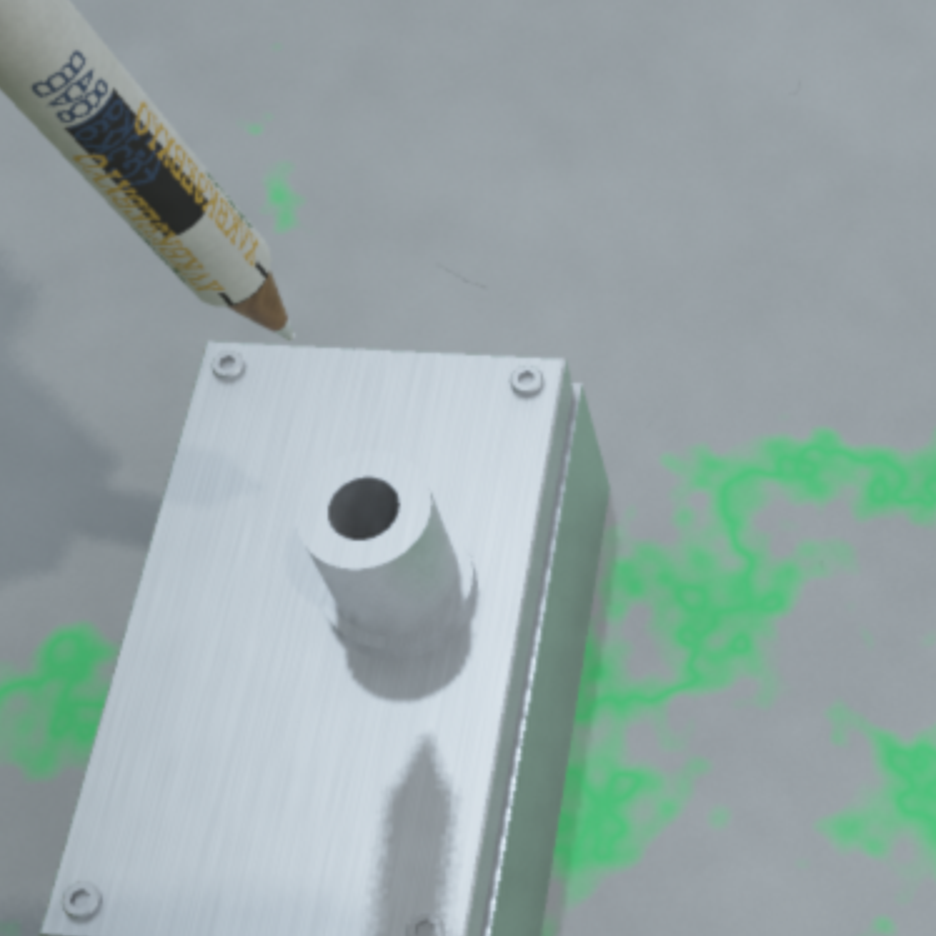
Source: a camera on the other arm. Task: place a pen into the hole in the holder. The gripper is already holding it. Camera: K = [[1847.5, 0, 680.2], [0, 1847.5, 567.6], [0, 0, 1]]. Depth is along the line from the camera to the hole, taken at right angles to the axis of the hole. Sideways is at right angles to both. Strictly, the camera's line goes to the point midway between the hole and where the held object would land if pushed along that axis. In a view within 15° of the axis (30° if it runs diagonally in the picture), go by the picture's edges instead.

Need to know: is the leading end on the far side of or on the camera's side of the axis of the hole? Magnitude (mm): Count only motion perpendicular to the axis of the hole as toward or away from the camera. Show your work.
Leading end at (290, 336), hole at (363, 508)
Gap along the axis ≈ 42.3 mm
Pushed straight in, it lands at (370, 509)
Its miss has a component of 3.7 px towards the camera
Scale that way ≈ 5.95 px/mm
Offset = 3.7 / 5.95 = 0.6 mm
Final answer: Camera's side, 0.6 mm
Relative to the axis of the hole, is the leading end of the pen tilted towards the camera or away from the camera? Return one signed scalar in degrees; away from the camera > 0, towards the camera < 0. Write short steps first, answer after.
If it were straight, the pen would be seen about 39° from end-on
It's seen about 32° from end-on
Its tail end leans 39 - 32 = 7° towards the camera, so its leading end points away from the camera
Final answer: 7
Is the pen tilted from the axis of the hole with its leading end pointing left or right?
Right
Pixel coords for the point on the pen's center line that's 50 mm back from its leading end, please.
(102, 122)
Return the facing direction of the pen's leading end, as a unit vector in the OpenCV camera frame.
[0.16, 0.29, 0.94]
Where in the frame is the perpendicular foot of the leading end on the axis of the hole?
(282, 335)
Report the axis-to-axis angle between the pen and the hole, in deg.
12°
